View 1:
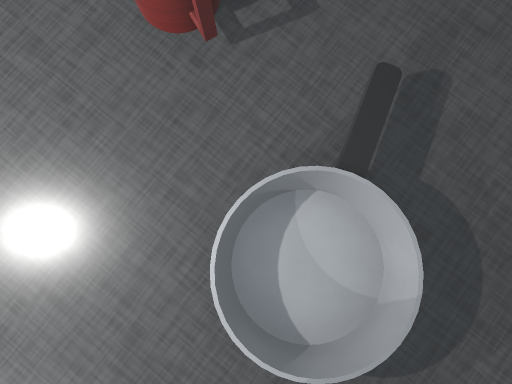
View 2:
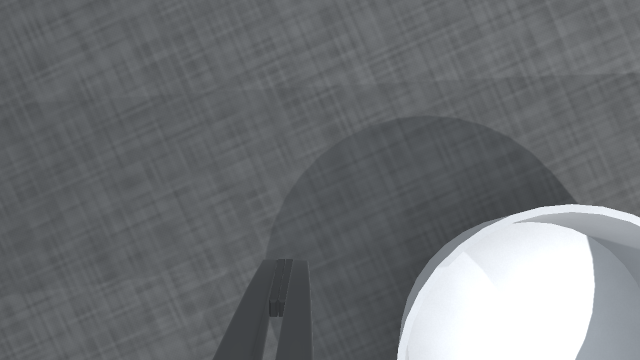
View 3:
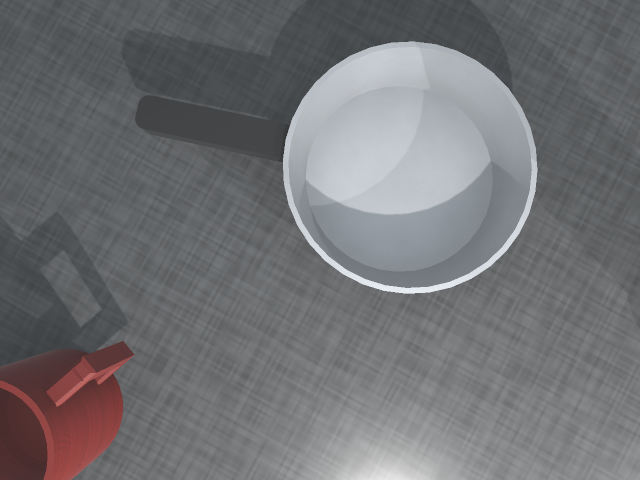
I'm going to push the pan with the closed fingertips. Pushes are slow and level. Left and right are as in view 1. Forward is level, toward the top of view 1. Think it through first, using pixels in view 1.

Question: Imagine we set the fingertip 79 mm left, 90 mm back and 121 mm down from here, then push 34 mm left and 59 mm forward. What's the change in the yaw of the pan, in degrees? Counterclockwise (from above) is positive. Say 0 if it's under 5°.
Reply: Center of mass: (312, 259)
Path: (385, 381) to (341, 307)
Looking along the push, its line passes 1 mm right of the center of mass.
That leaves almost no lever to turn it.
Answer: 0
